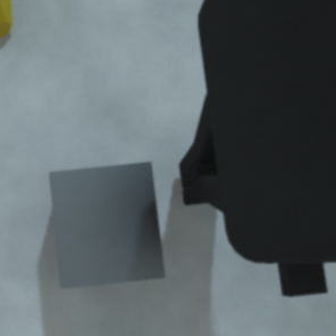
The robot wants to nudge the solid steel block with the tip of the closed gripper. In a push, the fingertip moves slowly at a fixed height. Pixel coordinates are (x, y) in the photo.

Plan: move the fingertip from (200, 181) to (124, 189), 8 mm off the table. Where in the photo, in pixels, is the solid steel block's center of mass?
(104, 228)

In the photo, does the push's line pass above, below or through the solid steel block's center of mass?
Above it

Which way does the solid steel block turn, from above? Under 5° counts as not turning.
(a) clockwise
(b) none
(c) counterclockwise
c
